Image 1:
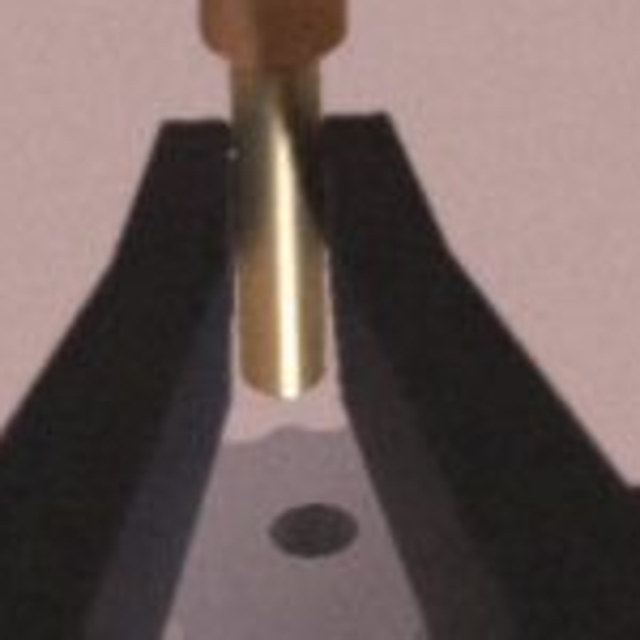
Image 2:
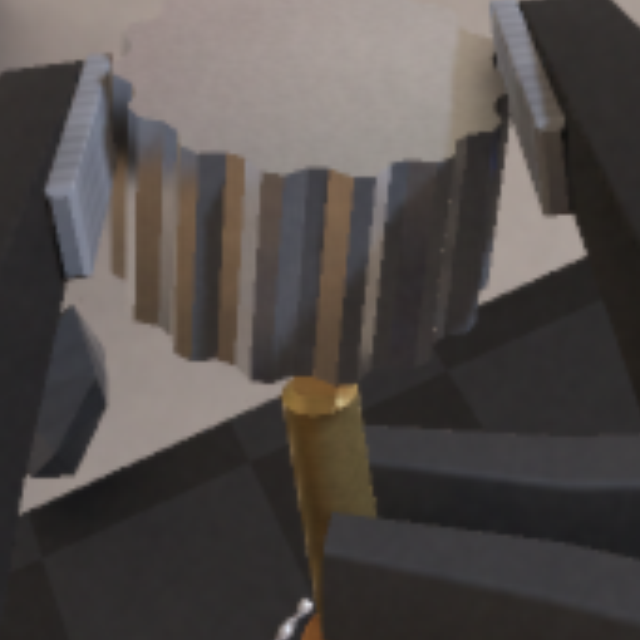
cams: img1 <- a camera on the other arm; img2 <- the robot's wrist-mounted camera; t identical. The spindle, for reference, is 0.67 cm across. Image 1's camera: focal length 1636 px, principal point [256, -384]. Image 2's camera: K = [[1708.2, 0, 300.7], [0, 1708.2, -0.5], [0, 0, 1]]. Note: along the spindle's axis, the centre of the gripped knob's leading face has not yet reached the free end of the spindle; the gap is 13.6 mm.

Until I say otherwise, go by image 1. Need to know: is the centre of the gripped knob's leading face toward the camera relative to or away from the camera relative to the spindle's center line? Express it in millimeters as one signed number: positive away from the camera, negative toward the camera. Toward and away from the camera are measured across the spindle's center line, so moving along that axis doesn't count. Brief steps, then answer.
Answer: Image 1: leading end at [313, 530], spindle at [283, 377]
Image 2: leading end at [299, 261], spindle at [317, 381]
Let g be the gap along the axis, d the offset away from image 1's camera, and s the offset to the right in image 1
s ≈ 2.1 mm
In image 1 it looks 10.9 mm out along the axis: 0.78 g - 0.63 d + 0.01 s = 10.9
In image 2 it looks 0.0 mm across the axis (right is positive): -0.97 d - 0.24 s = 0.0
Solving: g = 13.5 mm, d = -0.5 mm
Answer: -0.5
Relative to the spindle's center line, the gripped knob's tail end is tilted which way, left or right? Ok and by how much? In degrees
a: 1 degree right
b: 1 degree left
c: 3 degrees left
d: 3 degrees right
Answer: d
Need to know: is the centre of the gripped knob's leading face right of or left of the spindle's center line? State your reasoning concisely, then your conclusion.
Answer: Leading end at [313, 530], spindle at [283, 377]
Gap along the axis ≈ 13.6 mm
Pushed straight on, it lands at [310, 381]
Its miss has a component of 27.1 px right
Scale that way ≈ 13.12 px/mm
Offset = 27.1 / 13.12 = 2.1 mm
Answer: Right
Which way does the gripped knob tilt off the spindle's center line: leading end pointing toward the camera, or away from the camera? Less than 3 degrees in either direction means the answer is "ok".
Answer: Away
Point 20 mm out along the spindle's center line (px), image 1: [289, 592]
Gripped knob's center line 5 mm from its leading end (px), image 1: [318, 592]
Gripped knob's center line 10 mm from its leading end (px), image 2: [306, 160]
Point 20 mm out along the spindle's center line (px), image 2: [286, 181]
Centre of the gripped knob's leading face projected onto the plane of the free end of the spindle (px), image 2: [320, 396]
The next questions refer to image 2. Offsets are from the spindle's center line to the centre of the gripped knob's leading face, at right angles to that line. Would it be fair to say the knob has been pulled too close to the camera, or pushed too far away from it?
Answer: pulled
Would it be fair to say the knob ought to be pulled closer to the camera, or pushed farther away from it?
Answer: pushed
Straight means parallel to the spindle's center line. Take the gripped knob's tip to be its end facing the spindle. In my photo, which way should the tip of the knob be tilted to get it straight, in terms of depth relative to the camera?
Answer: Toward the camera
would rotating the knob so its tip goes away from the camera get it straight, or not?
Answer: no
